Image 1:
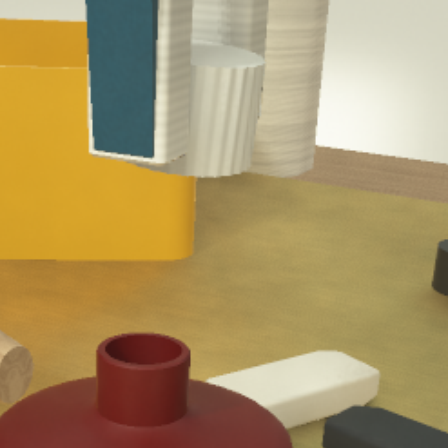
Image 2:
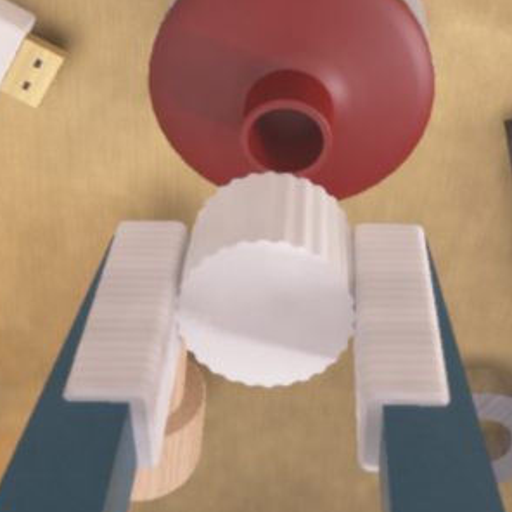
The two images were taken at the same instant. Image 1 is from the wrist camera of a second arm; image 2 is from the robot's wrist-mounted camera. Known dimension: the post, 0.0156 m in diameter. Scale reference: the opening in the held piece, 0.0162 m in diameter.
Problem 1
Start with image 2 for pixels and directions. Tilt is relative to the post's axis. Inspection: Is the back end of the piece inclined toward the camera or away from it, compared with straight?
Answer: The back end is inclined 5° toward the camera.

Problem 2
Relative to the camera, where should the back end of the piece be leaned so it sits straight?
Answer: Away from the camera

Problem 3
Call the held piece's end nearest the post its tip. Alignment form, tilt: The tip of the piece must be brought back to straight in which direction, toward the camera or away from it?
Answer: The tip must be brought back 5° toward the camera.

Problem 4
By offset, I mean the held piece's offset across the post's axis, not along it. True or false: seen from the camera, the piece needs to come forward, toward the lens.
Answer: False
